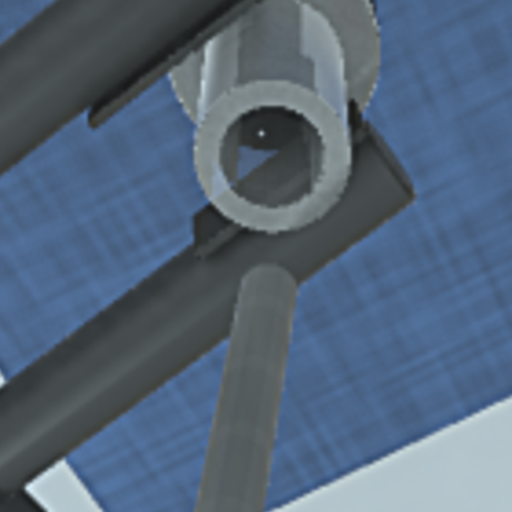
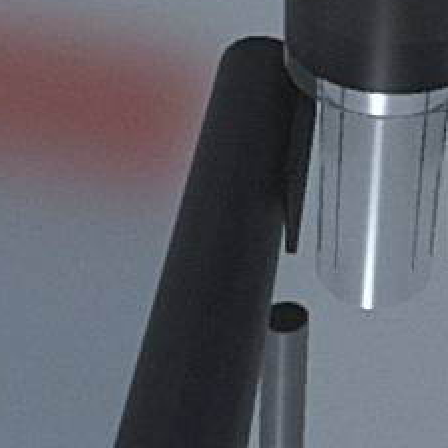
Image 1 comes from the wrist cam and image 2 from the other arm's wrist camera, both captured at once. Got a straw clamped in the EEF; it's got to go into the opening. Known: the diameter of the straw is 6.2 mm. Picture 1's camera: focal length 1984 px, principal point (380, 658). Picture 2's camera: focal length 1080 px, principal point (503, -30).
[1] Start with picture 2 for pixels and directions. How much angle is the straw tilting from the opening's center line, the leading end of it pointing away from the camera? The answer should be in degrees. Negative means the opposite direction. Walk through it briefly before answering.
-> Leading end at (285, 316)
10 mm back along its center line: (283, 375)
If it were straight, that would be at (284, 369)
The difference has a component of 5.9 px nearer to the camera
At about 6.03 px/mm, that's 5.9 / 6.03 = 1.0 mm
Its back end leans asin(1.0 / 10) = 6° that way, so its leading end points further from the camera
Answer: 6

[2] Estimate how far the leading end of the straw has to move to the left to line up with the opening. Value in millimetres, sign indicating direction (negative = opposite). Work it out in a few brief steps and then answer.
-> Leading end at (285, 316), opening at (374, 263)
Gap along the axis ≈ 1.3 mm
Pushed straight in, it lands at (285, 309)
Its miss has a component of 87.0 px to the left
Scale that way ≈ 7.5 px/mm
Offset = 87.0 / 7.5 = 11.6 mm
Answer: -11.6

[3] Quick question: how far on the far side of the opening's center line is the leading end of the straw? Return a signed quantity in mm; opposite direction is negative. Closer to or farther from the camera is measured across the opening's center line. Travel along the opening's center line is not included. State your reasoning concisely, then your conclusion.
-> Picture 2: leading end at (285, 316), opening at (374, 263)
Picture 1: leading end at (269, 290), opening at (272, 157)
Let g be the gap along the axis, d the offset away from picture 2's camera, and s the offset to the right in picture 2
s ≈ -11.6 mm
In picture 2 it looks 7.2 mm out along the axis: 0.71 g - 0.7 d - 0.04 s = 7.2
In picture 1 it looks -0.2 mm across the axis (right is positive): 0.82 d - 0.57 s = -0.2
Solving: g = 1.3 mm, d = -8.3 mm
Answer: -8.3
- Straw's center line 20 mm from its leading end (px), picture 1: (252, 382)
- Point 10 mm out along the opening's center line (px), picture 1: (272, 191)
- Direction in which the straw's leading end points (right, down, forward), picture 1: [0.04, -0.60, 0.80]
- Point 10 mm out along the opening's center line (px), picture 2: (371, 315)
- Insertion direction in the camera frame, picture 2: [0.11, -0.87, -0.48]
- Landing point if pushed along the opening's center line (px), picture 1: (269, 285)
